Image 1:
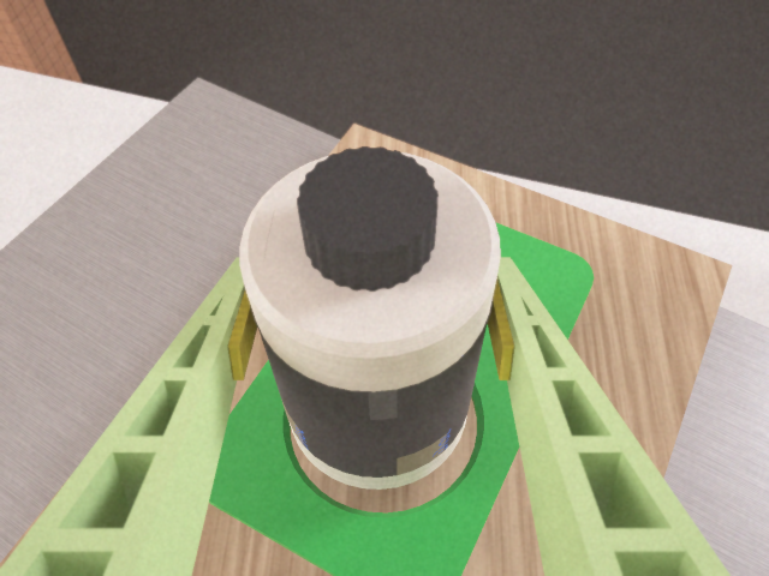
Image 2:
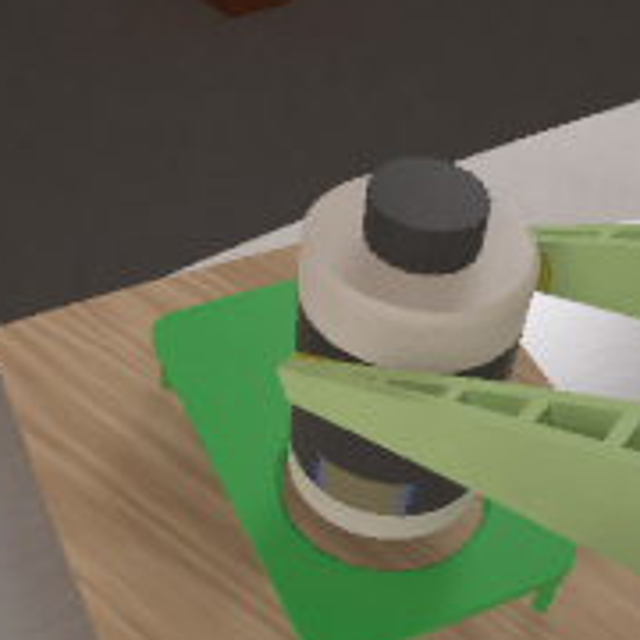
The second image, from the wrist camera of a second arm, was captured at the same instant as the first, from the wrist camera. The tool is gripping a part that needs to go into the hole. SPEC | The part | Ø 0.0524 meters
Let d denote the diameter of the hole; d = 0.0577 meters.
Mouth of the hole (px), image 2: (384, 480)
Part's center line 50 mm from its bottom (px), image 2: (406, 333)
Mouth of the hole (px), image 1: (383, 415)
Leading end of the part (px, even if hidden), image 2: (384, 463)

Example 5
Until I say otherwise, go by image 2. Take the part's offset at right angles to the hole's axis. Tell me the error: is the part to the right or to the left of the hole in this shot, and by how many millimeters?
To the left, 0.8 millimeters

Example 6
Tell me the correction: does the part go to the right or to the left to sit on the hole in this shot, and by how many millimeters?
To the right, 0.8 millimeters
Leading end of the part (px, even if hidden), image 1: (378, 403)
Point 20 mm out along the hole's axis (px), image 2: (392, 434)
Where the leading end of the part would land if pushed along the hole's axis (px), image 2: (381, 483)
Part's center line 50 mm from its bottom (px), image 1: (373, 315)
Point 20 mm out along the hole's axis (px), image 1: (382, 387)
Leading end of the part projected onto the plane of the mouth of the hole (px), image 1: (378, 415)

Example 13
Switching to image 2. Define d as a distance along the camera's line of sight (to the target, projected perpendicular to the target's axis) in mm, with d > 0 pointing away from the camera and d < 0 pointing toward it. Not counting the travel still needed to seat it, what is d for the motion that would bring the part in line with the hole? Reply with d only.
1.2
